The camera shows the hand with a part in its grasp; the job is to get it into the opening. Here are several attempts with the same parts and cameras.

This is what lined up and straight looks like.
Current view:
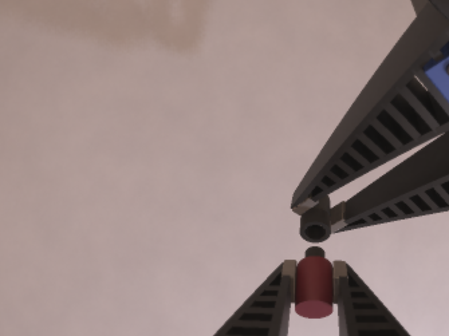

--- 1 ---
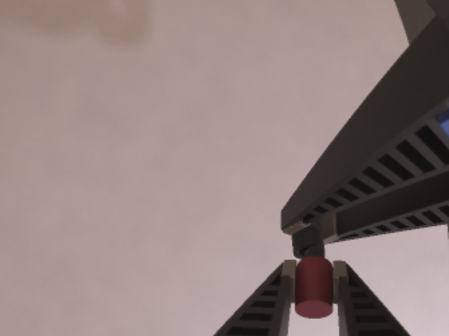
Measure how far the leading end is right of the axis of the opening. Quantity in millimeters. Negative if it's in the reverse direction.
+2.9

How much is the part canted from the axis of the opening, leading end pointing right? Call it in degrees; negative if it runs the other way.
+7

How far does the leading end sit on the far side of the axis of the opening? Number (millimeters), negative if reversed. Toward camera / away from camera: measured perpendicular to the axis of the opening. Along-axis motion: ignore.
-5.0

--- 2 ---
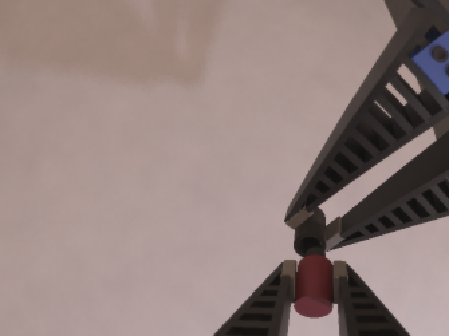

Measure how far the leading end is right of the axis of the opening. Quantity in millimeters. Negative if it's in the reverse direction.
+3.2

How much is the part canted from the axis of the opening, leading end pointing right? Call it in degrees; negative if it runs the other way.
+1

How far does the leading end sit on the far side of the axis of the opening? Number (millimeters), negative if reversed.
+2.8

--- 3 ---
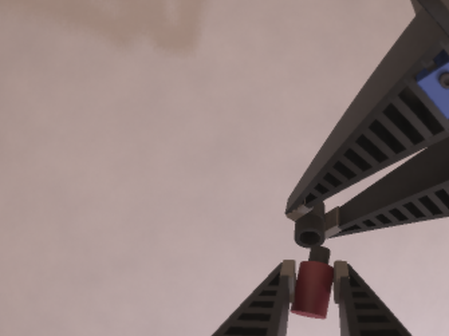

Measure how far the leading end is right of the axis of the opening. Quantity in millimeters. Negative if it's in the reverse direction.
+5.7

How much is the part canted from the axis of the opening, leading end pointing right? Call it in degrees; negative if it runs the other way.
+10

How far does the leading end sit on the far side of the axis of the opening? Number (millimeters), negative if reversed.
-6.7

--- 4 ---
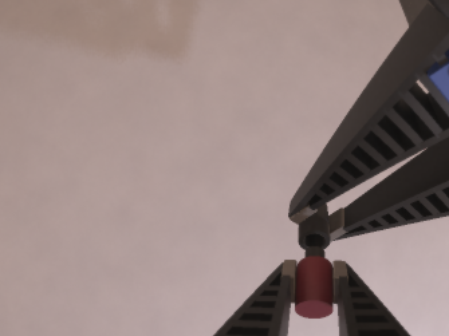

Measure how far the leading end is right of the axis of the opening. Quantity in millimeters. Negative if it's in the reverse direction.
+0.1

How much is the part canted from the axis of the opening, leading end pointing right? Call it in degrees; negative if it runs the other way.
+2

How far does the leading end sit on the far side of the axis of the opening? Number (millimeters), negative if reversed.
-0.1

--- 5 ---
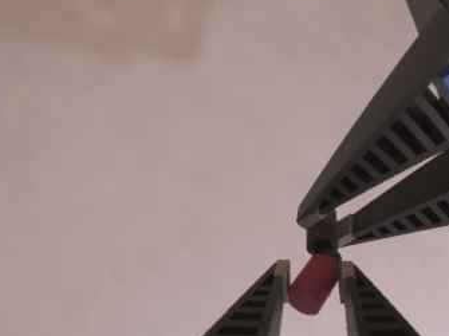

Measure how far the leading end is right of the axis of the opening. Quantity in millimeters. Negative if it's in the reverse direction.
+5.1

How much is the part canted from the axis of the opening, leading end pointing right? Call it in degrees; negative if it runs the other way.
+26

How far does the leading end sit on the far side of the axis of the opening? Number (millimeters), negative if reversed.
+1.7

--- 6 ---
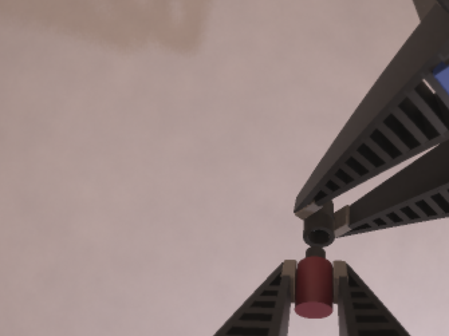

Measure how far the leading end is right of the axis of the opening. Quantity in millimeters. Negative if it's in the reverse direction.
-1.6

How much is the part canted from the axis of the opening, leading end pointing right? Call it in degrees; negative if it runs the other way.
+1

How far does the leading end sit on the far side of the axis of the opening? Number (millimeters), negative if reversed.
+0.1
